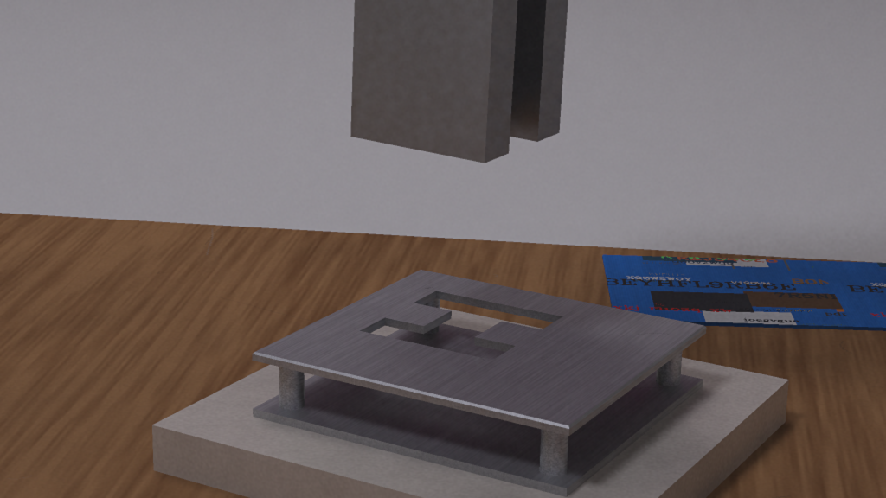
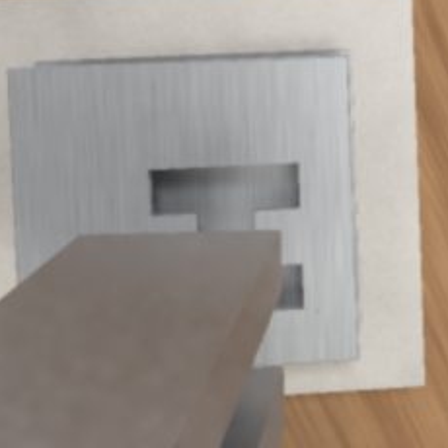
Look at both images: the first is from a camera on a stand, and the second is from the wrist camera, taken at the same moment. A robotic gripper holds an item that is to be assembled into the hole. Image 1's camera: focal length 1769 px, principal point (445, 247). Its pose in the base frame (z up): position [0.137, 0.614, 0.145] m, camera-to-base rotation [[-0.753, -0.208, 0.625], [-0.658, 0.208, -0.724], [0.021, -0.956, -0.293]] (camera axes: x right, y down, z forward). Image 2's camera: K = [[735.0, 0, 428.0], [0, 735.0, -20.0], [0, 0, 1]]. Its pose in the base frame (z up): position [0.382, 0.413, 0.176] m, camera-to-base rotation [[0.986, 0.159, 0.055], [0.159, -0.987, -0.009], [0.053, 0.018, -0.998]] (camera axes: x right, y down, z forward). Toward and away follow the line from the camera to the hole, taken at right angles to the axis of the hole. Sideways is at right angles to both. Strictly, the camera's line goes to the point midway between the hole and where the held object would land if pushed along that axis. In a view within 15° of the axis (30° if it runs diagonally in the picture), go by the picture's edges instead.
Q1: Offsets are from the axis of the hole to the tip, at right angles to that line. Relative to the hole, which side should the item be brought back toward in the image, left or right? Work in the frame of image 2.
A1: Left

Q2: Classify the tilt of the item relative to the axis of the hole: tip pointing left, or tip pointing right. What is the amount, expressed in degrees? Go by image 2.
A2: right, 1°

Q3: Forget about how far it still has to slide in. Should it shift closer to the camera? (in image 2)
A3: No

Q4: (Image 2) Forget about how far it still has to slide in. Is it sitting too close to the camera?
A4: Yes

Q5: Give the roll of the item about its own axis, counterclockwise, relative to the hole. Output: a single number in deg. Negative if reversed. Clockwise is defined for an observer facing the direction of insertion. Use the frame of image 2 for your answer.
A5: -1

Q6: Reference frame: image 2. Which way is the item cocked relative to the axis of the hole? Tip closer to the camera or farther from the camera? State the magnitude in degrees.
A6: closer, 1°

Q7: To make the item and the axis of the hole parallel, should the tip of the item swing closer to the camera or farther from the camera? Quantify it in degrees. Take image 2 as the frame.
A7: farther, 1°

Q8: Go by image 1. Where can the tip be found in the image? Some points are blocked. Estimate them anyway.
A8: (456, 134)

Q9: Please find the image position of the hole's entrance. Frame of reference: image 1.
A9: (462, 323)

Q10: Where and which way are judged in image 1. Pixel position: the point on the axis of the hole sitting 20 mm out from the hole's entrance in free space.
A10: (465, 230)

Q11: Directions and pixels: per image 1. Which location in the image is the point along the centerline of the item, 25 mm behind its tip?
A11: (462, 10)

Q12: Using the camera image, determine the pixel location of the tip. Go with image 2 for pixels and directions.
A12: (182, 331)

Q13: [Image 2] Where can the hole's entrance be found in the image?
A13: (226, 240)

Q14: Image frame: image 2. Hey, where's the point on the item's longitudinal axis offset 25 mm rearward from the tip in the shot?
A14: (117, 435)

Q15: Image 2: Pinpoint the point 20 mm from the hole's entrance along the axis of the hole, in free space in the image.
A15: (202, 281)

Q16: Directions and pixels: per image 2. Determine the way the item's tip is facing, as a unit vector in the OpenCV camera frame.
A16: [-0.02, -0.02, 1.00]

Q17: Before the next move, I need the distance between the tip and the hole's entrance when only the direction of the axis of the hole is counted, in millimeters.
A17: 40 mm

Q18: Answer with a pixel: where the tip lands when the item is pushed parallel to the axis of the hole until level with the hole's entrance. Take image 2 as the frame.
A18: (237, 236)

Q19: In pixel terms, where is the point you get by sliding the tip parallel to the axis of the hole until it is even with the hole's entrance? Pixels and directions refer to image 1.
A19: (452, 322)

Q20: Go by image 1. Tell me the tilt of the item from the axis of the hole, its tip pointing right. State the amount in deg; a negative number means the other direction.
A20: -1

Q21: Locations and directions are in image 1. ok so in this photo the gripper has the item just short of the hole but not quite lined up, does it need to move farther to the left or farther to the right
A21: farther to the right

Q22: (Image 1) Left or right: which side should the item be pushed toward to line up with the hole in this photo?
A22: right
